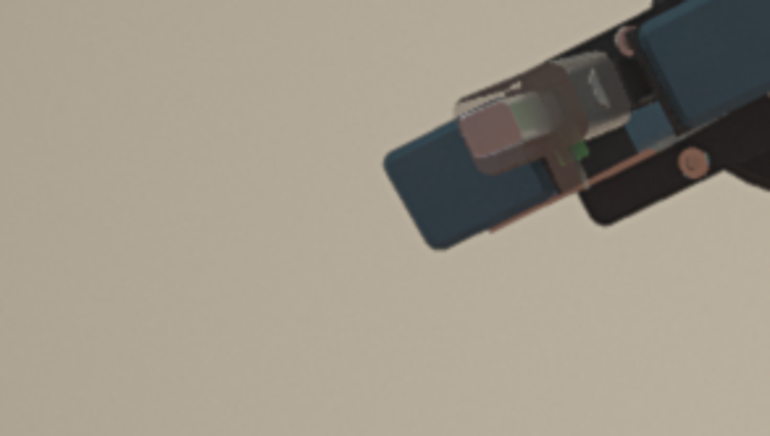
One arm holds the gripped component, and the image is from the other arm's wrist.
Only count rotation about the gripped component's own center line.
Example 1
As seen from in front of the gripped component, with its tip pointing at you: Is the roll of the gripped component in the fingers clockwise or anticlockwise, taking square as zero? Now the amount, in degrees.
4° clockwise
